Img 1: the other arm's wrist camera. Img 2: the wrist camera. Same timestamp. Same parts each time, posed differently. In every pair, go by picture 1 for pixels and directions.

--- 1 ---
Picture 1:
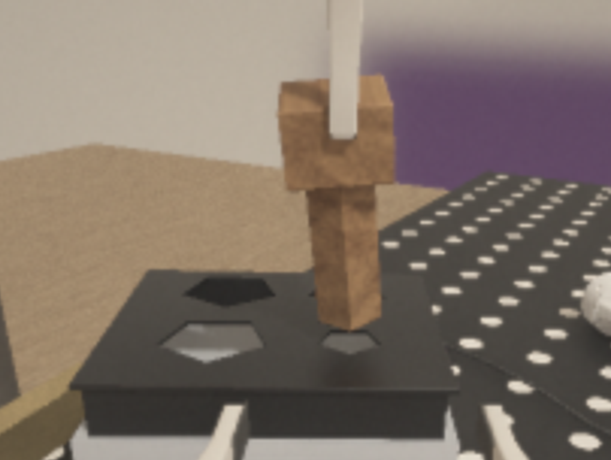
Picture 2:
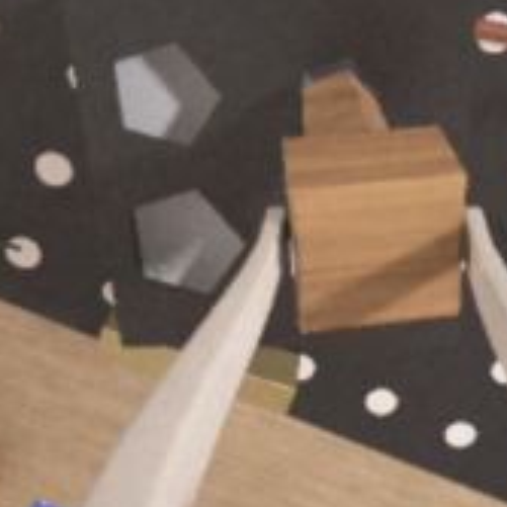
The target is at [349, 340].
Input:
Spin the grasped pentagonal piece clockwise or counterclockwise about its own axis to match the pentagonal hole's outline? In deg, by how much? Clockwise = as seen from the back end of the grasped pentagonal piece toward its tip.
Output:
clockwise, 1°

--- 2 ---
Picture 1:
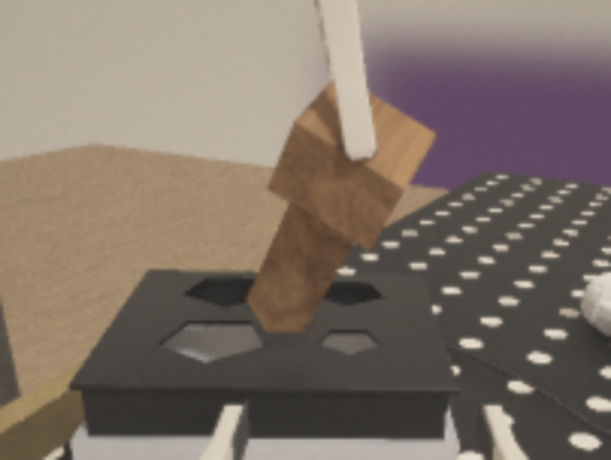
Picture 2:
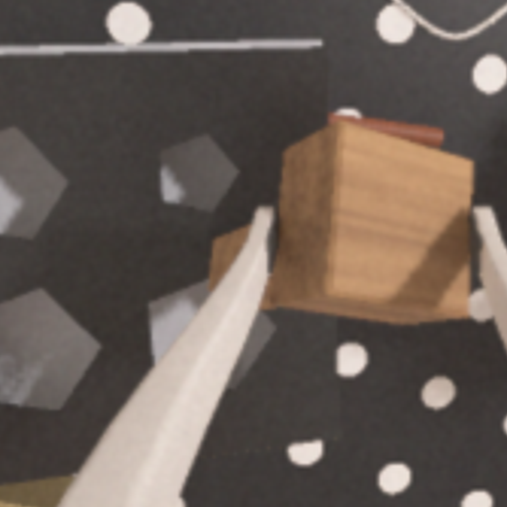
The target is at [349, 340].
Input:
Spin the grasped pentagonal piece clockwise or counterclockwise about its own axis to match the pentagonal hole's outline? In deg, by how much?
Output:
counterclockwise, 16°
